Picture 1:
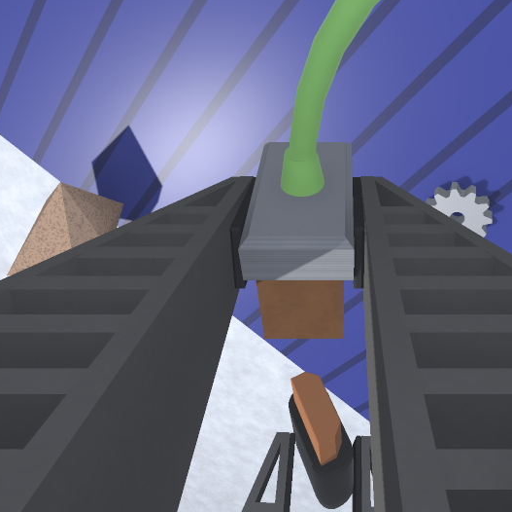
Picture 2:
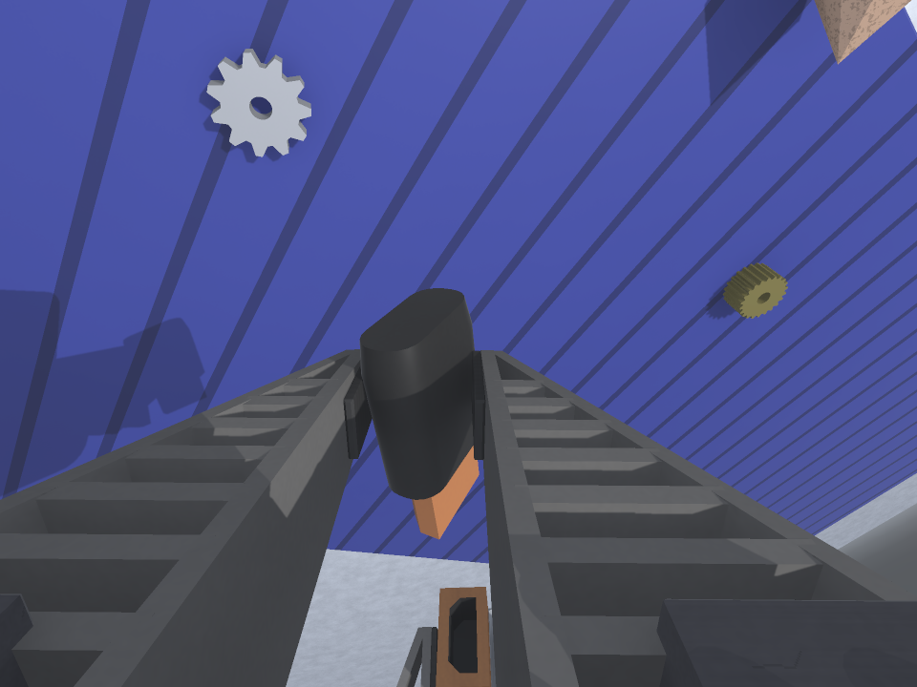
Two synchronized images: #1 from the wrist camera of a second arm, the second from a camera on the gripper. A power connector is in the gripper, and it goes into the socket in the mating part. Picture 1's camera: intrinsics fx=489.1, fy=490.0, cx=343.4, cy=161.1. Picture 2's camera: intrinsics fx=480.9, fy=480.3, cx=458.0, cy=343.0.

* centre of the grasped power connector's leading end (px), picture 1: [316, 403]
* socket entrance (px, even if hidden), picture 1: [308, 282]
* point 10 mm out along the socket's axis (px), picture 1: [310, 316]
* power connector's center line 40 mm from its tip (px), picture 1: [323, 461]
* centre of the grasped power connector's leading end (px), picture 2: [445, 500]
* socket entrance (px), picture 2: [462, 633]
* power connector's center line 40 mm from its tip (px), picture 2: [419, 343]
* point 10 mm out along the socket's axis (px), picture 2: [459, 615]
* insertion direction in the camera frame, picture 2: [0.08, 0.81, 0.58]
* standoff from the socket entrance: 51.6 mm
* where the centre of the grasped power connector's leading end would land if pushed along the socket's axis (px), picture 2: [463, 613]
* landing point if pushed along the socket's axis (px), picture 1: [308, 263]
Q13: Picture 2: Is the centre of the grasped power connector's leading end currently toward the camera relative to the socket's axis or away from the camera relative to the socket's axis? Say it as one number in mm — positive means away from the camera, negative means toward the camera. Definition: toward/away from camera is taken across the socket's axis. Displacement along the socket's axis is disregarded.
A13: +5.0
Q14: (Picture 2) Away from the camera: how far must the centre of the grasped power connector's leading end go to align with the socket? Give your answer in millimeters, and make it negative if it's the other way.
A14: -5.0
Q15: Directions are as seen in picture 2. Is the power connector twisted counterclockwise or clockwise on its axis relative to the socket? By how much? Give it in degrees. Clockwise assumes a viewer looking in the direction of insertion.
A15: clockwise, 26 deg
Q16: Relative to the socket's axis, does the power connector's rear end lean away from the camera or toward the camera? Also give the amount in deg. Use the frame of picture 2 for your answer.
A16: away, 5 deg
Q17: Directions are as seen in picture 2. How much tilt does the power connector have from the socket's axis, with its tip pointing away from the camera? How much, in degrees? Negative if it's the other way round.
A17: -5
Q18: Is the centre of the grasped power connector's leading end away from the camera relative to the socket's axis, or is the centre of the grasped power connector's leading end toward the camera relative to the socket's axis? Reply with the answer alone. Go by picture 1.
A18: away
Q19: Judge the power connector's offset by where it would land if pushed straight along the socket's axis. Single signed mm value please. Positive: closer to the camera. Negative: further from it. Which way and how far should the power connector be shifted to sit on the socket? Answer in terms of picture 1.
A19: 5.1
